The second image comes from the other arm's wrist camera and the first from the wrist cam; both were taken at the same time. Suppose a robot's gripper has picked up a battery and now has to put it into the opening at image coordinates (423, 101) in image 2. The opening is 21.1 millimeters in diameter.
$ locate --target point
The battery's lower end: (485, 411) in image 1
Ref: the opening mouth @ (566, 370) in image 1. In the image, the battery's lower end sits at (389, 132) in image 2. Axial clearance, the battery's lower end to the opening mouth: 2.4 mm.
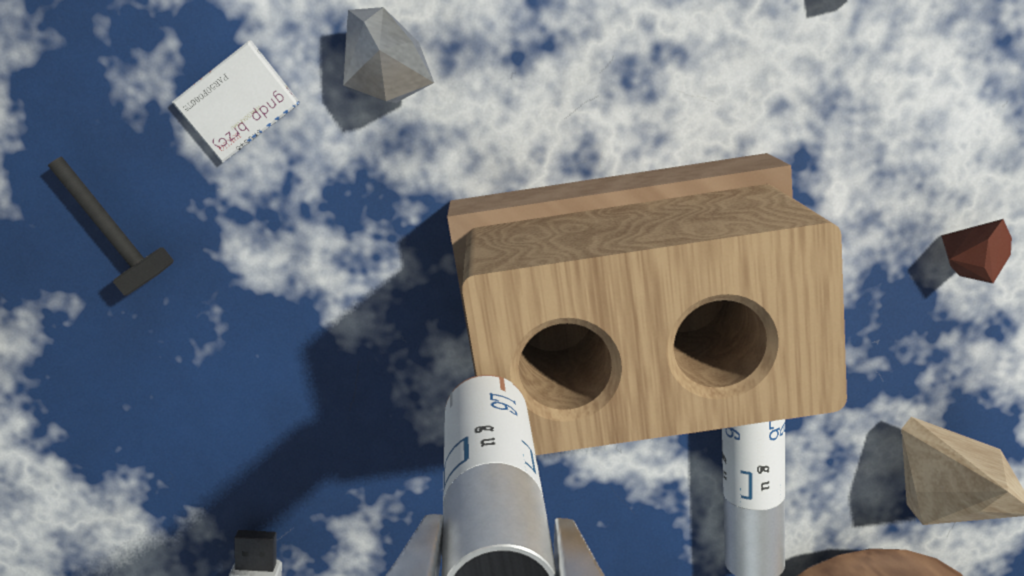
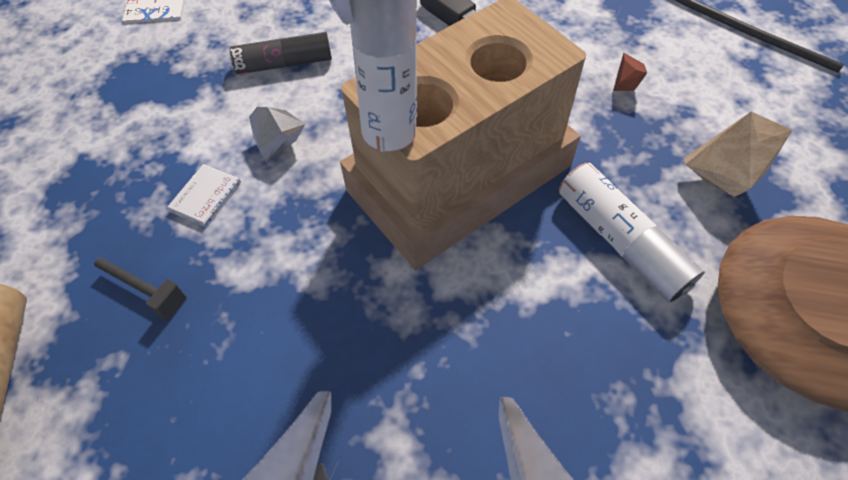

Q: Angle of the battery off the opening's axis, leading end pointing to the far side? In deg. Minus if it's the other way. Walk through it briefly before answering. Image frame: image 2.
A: If it were straight, the battery would be seen about 42° from end-on
It's seen about 42° from end-on
Its back end leans 42 - 42 = 0°
=> 0
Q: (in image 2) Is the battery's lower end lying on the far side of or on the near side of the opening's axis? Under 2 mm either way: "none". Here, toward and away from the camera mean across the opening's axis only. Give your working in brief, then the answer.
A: Image 2: leading end at (389, 132), opening at (423, 101)
Image 1: leading end at (485, 411), opening at (566, 370)
Let g be the gap along the axis, d the offset away from image 2's camera, and s the offset to the right in image 2
s ≈ -12.5 mm
In image 2 it looks -9.8 mm out along the axis: 0.7 g + 0.71 d + 0.03 s = -9.8
In image 1 it looks 5.2 mm out along the axis: 0.4 g - 0.73 d + 0.56 s = 5.2
Solving: g = 2.2 mm, d = -15.5 mm
=> near side
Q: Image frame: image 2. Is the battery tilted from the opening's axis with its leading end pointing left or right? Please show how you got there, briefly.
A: Leading end at (389, 132)
30 mm back along its center line: (385, 62)
If it were straight, that would be at (381, 63)
The difference has a component of 3.5 px right
At about 3.4 px/mm, that's 3.5 / 3.4 = 1.0 mm
Its back end leans asin(1.0 / 30) = 2° that way, so its leading end points left
=> left
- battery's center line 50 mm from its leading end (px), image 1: (496, 540)
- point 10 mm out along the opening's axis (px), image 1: (570, 388)
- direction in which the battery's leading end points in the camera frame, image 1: [-0.06, -0.30, 0.95]
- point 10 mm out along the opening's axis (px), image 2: (422, 79)
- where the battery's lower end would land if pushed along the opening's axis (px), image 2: (389, 136)
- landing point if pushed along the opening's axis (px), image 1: (485, 407)
